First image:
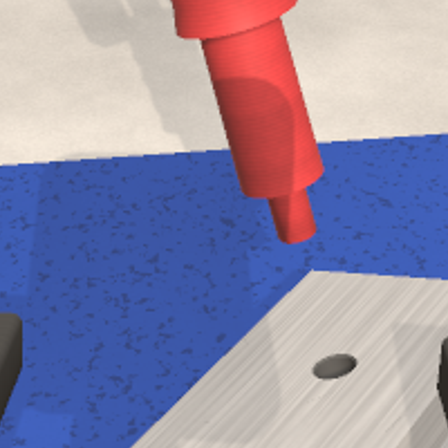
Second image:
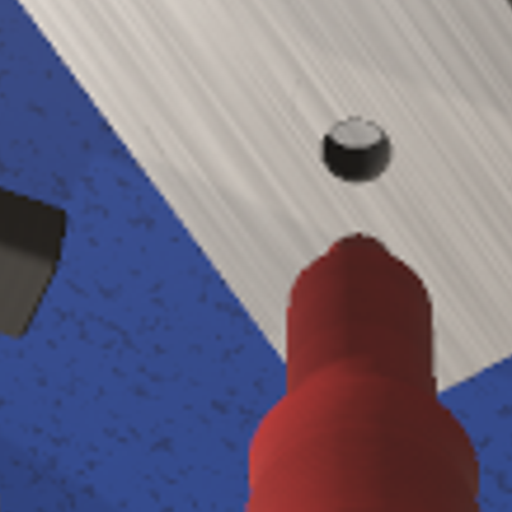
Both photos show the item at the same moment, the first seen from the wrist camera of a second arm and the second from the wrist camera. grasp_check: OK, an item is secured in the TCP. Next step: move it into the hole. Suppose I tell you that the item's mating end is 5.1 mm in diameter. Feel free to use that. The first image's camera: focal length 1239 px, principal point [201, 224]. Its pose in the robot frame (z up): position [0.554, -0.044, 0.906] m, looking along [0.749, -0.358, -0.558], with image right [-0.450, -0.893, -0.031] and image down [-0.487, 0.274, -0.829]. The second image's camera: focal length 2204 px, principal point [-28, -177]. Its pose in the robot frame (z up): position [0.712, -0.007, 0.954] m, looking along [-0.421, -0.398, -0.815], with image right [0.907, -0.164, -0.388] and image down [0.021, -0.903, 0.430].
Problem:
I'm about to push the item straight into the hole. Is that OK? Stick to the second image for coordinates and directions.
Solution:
Yes. It's lined up and straight, so push it straight in.
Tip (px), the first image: [297, 234]
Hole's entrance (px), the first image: [334, 366]
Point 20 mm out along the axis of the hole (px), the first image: [298, 236]
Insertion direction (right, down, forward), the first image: [0.28, 0.88, 0.39]
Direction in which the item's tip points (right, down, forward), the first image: [0.28, 0.88, 0.39]
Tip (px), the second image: [358, 261]
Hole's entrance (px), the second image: [356, 151]
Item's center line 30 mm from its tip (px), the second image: [362, 476]
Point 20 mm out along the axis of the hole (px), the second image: [358, 259]
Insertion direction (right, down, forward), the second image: [0.16, -0.29, 0.95]
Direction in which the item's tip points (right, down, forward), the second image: [0.16, -0.29, 0.95]
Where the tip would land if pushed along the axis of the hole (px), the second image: [356, 151]
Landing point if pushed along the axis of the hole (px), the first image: [334, 366]
